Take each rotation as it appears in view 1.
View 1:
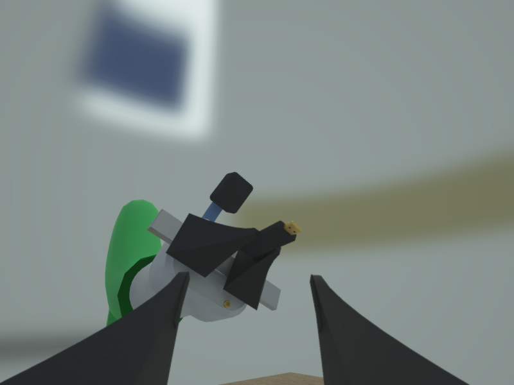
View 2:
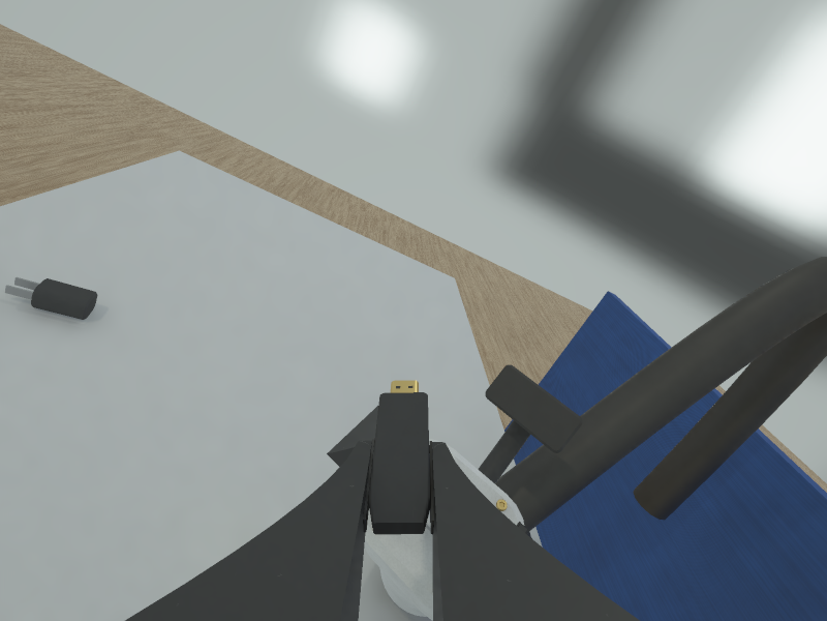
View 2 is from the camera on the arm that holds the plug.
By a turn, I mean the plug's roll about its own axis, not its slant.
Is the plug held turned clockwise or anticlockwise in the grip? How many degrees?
clockwise, 3°
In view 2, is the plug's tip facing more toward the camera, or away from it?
away
